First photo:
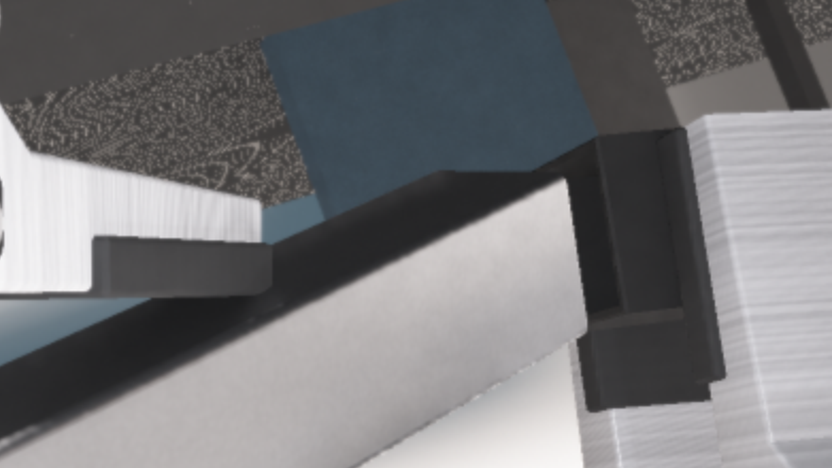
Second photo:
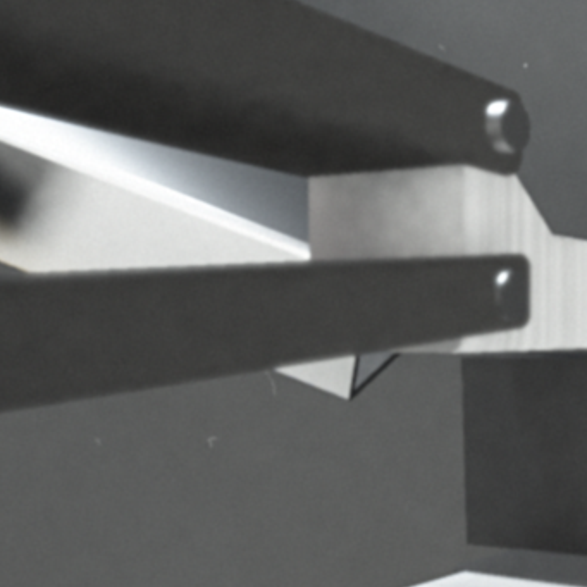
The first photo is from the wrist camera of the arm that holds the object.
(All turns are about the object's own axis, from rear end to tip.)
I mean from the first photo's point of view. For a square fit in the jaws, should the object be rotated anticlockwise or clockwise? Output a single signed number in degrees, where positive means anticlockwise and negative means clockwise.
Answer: 5

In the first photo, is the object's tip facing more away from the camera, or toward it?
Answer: away

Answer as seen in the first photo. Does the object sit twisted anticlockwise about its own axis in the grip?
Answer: no

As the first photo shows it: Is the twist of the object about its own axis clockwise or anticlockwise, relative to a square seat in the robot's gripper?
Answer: clockwise
